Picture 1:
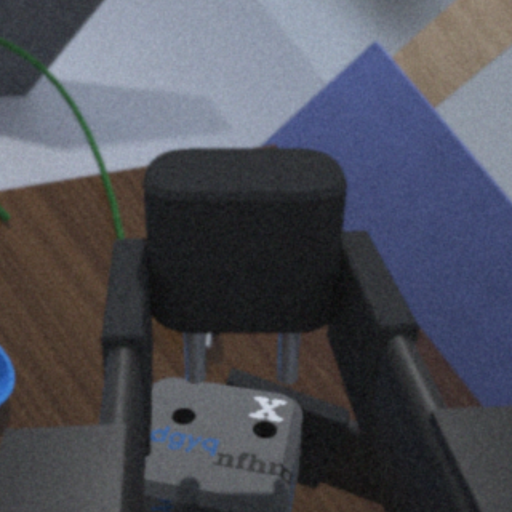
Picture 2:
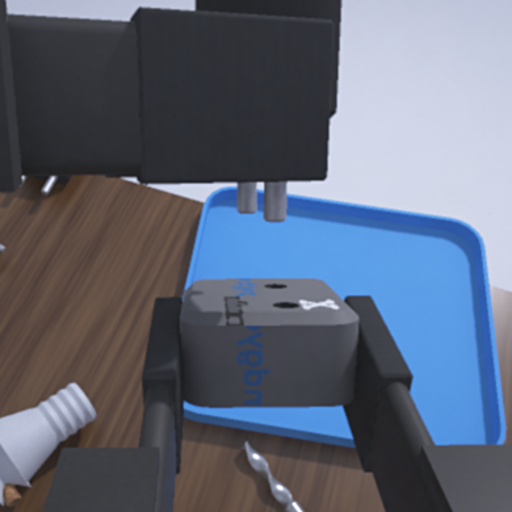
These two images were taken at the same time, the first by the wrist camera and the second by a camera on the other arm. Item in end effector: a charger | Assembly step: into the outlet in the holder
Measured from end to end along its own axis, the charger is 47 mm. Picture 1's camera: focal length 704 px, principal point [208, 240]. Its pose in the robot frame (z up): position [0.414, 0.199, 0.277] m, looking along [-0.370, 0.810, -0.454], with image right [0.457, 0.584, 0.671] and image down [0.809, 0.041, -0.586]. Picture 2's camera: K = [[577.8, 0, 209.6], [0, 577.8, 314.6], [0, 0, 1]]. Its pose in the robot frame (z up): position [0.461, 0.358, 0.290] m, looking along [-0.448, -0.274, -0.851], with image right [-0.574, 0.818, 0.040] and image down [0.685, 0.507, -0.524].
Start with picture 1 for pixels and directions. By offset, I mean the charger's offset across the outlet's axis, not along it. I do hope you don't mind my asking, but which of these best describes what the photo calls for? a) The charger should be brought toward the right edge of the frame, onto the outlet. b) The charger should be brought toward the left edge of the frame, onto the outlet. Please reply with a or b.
b
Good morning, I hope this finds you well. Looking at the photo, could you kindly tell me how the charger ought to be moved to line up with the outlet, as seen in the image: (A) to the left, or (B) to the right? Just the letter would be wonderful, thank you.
A
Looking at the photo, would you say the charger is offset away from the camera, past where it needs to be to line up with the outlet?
No
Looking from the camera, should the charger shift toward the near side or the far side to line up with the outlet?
Far side
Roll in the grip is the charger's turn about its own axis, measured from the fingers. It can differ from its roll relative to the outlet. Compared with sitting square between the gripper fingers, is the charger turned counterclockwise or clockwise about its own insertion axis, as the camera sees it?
Clockwise
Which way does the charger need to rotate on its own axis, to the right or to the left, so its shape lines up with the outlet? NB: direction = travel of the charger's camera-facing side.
left
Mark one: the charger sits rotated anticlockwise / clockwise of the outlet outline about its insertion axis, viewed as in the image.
anticlockwise
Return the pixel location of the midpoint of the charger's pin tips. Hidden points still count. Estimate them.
[241, 379]
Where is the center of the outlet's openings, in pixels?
[223, 422]
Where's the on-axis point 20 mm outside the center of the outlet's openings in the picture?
[223, 352]
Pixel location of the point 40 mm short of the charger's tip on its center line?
[243, 205]
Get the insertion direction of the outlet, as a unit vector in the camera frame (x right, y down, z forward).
[0.01, 0.88, 0.47]
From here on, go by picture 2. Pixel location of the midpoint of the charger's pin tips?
[259, 217]
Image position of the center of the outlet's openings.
[280, 295]
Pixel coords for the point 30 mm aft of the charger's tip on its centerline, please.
[261, 62]
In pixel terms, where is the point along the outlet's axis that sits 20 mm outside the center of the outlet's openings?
[282, 204]
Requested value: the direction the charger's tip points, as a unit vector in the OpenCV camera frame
[0.01, 0.97, 0.26]
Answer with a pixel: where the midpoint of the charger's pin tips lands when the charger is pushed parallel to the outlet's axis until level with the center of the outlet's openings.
[258, 300]
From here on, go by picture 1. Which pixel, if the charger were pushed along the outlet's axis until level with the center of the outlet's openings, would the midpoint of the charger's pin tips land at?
[240, 442]
